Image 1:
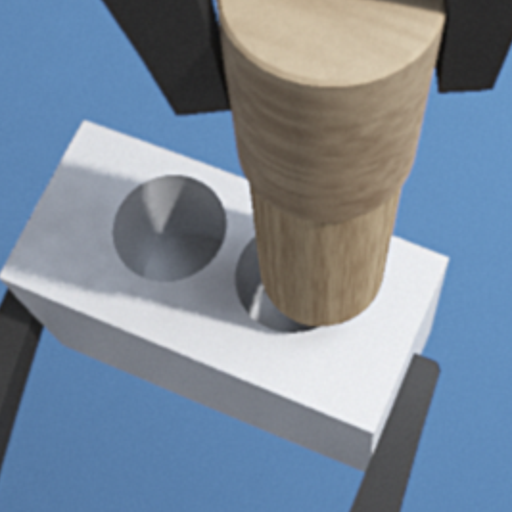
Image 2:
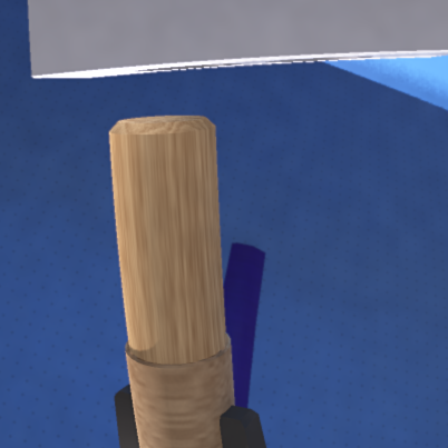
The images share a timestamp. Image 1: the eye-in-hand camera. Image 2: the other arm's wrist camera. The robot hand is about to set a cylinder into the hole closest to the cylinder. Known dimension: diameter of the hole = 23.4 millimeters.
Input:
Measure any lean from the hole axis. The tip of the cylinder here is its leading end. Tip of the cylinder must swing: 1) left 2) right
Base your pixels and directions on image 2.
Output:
1

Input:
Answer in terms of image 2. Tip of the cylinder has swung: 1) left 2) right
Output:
2

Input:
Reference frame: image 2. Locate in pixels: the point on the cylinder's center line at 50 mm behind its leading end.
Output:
(177, 337)

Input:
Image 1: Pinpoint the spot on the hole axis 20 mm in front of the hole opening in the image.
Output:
(288, 237)

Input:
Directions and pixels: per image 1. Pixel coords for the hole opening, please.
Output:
(294, 276)

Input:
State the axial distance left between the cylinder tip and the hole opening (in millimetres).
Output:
10.5 mm

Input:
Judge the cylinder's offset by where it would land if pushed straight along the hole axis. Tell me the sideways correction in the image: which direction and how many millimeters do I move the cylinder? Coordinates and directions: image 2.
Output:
Right, 6.5 mm

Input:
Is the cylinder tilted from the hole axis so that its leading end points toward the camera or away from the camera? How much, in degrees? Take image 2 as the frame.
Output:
toward, 1°

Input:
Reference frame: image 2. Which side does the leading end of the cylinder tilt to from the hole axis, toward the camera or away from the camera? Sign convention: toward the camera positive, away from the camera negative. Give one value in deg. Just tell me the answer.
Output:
1

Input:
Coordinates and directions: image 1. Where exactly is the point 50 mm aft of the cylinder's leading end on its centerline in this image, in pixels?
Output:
(326, 145)

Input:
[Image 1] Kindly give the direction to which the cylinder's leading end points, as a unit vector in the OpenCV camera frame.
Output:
[-0.09, 0.21, 0.97]

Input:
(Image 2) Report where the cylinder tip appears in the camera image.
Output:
(161, 119)

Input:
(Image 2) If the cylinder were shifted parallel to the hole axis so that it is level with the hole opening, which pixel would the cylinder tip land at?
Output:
(158, 69)

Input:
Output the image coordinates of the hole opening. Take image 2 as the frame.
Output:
(189, 67)

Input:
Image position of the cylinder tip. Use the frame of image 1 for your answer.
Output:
(322, 271)

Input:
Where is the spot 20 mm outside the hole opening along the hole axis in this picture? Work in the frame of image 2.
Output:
(195, 161)

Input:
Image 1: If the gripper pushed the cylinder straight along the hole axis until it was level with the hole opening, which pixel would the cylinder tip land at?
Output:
(323, 290)
